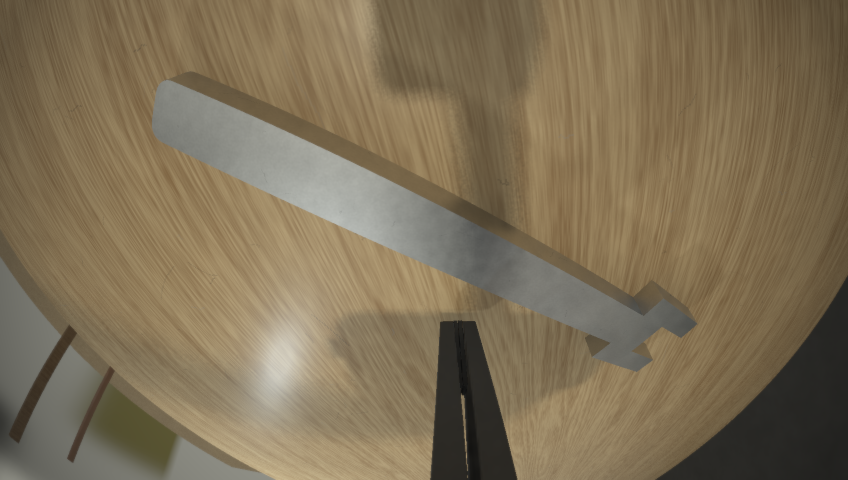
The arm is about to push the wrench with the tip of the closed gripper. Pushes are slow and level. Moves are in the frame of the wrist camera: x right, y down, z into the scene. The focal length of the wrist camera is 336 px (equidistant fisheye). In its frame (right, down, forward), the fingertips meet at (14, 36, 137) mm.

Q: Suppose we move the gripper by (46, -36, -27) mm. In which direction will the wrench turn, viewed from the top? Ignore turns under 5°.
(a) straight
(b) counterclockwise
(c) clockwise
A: b

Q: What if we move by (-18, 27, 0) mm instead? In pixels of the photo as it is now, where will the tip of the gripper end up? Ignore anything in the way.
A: (415, 385)

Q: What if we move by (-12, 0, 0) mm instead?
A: (427, 326)

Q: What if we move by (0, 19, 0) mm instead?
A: (456, 367)
